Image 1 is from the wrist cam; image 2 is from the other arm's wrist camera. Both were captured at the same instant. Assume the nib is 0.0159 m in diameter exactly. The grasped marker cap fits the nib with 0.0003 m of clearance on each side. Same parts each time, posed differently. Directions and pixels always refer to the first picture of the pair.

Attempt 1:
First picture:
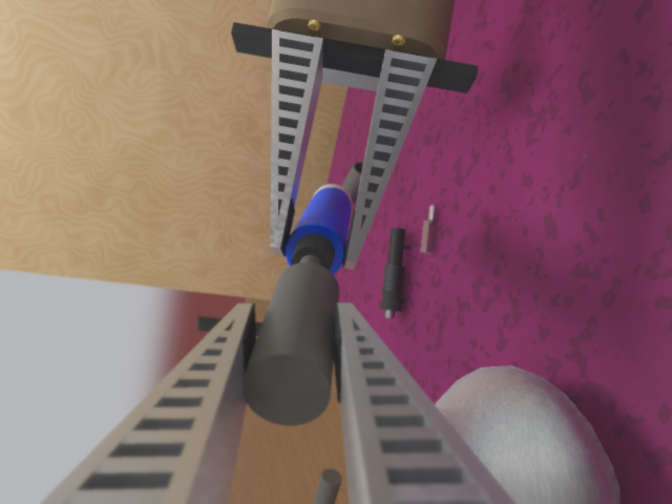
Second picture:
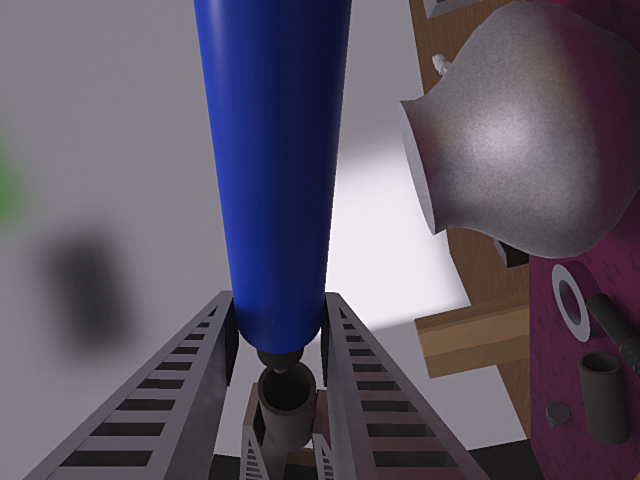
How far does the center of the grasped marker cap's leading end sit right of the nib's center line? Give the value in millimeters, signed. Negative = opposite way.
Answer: 1.9
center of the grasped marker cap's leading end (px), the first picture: (307,291)
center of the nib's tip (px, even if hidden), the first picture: (307,275)
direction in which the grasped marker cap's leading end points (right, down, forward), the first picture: [0.07, -0.41, 0.91]

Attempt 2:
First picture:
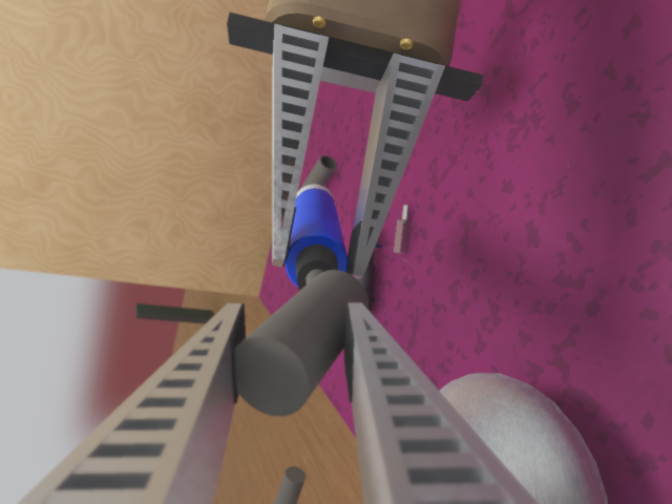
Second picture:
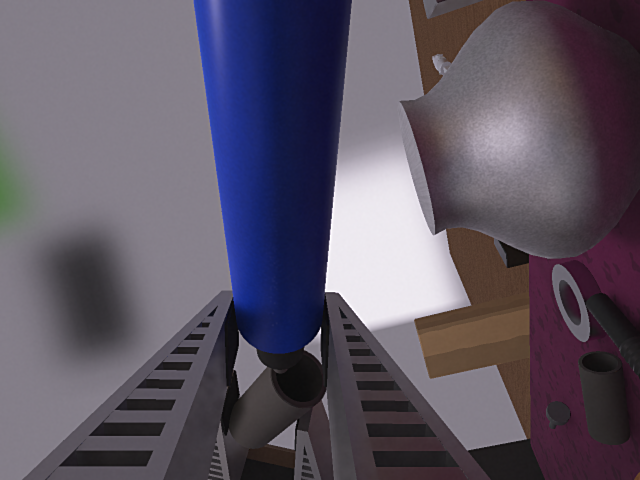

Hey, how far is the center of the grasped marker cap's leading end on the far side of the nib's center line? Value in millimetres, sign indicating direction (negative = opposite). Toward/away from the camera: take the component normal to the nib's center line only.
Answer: 1.2

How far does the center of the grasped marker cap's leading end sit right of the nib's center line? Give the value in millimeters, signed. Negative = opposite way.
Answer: 6.1
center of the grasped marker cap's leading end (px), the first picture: (337,300)
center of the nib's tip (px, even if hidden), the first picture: (318,292)
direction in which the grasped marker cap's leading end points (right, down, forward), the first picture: [0.35, -0.29, 0.89]

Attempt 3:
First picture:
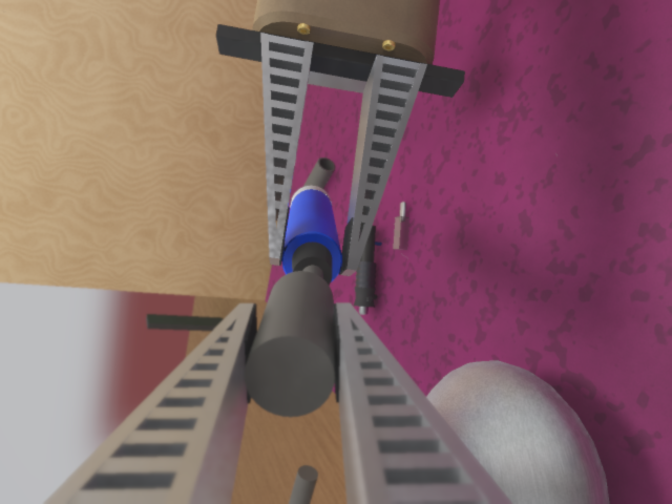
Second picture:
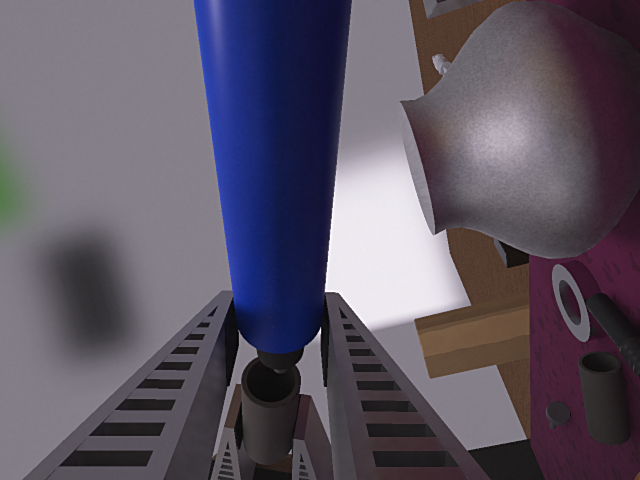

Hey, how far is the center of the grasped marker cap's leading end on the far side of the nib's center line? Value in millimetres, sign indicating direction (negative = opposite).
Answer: 0.7

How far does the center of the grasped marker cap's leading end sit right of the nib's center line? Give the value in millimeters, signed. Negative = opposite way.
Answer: -3.5
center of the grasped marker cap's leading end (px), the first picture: (301,301)
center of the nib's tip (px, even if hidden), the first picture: (312,286)
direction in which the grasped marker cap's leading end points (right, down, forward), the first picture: [0.01, -0.27, 0.96]

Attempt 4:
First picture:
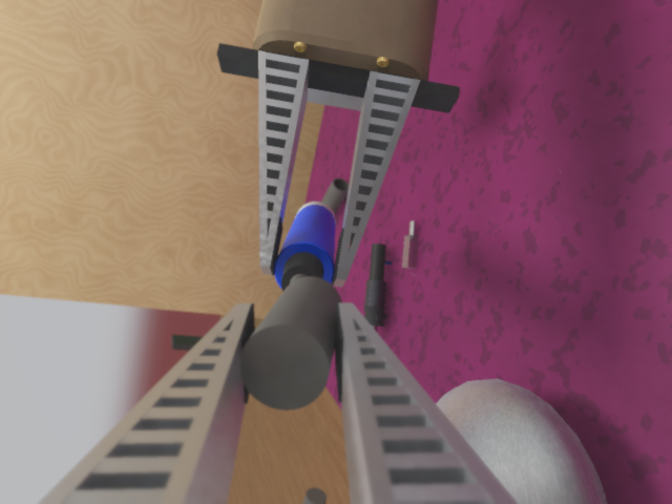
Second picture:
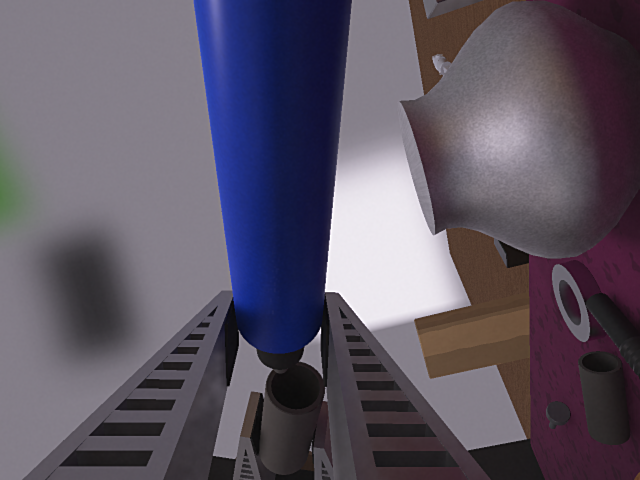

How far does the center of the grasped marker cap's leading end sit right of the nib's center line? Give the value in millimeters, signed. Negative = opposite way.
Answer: 4.9
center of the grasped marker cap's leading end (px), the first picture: (311,307)
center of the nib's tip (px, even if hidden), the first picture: (298,294)
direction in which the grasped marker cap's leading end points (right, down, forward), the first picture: [0.10, -0.18, 0.98]

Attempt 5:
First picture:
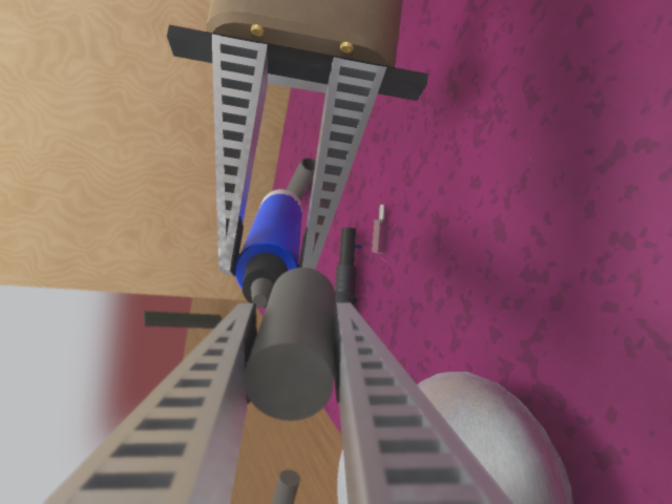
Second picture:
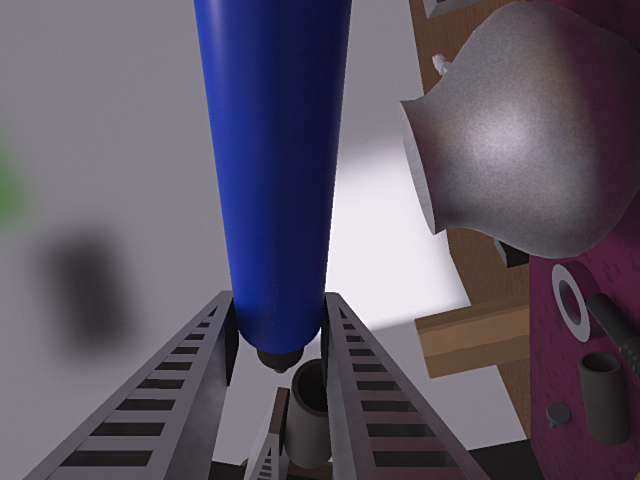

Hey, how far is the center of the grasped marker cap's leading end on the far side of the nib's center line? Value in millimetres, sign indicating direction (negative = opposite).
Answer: -4.8

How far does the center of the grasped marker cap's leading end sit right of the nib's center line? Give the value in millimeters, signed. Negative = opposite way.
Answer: 13.8
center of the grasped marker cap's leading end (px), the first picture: (303,297)
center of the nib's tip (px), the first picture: (259,301)
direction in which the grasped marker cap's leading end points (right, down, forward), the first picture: [0.03, -0.32, 0.95]
